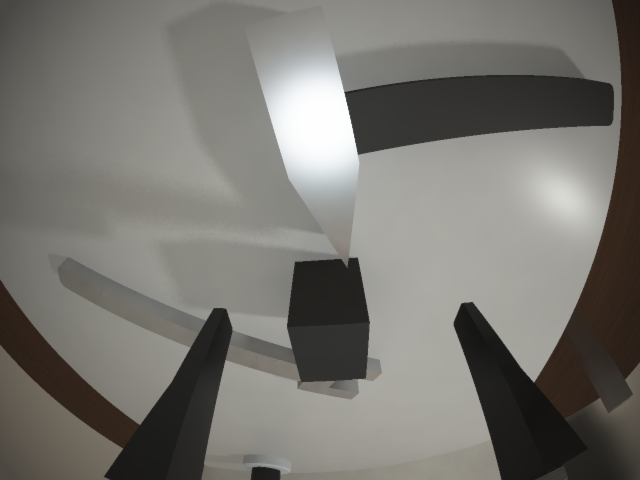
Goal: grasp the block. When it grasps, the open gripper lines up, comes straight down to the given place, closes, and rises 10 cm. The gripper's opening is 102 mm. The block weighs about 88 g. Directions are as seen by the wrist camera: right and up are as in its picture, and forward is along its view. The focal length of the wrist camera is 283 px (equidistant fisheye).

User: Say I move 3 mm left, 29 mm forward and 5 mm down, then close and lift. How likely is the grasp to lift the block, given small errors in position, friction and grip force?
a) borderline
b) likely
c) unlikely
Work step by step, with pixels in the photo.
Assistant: Open fingertips: [241, 313] and [428, 310]
Their height above the table: 33 mm
Way in: clear.
The fingers overlap it by 18 mm from their tips.
Width at the pads: 37 mm
Once gripped, the pads press on it head-on.
Weight: about 88 g
Center of mass: [330, 320], 13 mm horizontally from the middle of where it's gripped
The pads can hold that.
Answer: b
